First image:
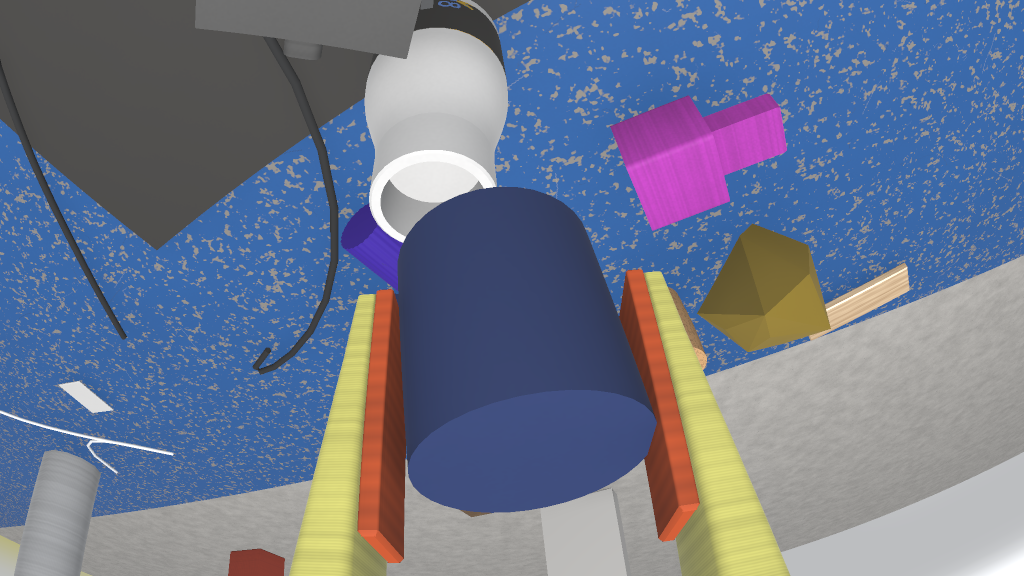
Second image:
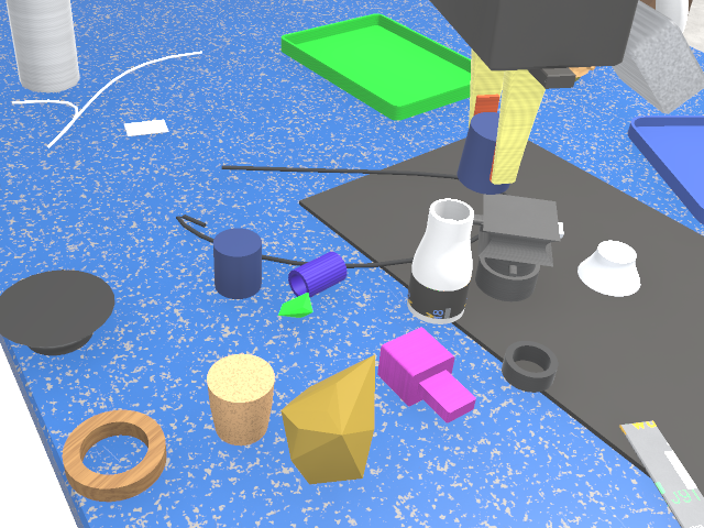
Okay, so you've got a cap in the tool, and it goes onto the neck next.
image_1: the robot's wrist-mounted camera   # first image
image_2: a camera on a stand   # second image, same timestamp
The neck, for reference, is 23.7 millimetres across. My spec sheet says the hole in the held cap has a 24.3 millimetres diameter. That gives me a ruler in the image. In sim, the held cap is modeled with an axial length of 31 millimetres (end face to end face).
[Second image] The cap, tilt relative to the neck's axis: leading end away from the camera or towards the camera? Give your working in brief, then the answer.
If it were straight, the cap would be seen about 60° from end-on
It's seen about 57° from end-on
Its tail end leans 60 - 57 = 3° towards the camera, so its leading end points away from the camera
Answer: Away
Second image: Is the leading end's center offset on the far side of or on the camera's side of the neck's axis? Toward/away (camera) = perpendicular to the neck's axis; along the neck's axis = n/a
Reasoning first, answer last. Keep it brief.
The second image: leading end at (483, 178), neck at (452, 210)
The first image: leading end at (494, 264), neck at (433, 204)
Let g be the gap along the axis, d the offset away from the second image's camera, and s the offset to the right in the second image
s ≈ 12.8 mm
In the second image it looks 18.3 mm out along the axis: 0.84 g + 0.54 d - 0.01 s = 18.3
In the first image it looks 8.6 mm across the axis (right is positive): -0.96 d + 0.27 s = 8.6
Solving: g = 25.4 mm, d = -5.4 mm
Answer: Camera's side
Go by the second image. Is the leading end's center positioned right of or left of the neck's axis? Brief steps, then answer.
Leading end at (483, 178), neck at (452, 210)
Gap along the axis ≈ 25.4 mm
Pushed straight on, it lands at (475, 220)
Its miss has a component of 24.5 px right
Scale that way ≈ 1.91 px/mm
Offset = 24.5 / 1.91 = 12.8 mm
Answer: Right
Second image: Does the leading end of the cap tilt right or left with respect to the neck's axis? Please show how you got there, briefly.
Leading end at (483, 178)
20 mm back along its center line: (492, 145)
If it were straight, that would be at (490, 144)
The difference has a component of 3.0 px right
At about 2.07 px/mm, that's 3.0 / 2.07 = 1.4 mm
Its tail end leans asin(1.4 / 20) = 4° that way, so its leading end points left
Answer: Left
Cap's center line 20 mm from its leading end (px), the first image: (518, 381)
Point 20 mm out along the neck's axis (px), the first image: (432, 286)
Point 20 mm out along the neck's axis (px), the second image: (457, 178)
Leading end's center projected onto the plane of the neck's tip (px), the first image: (485, 157)
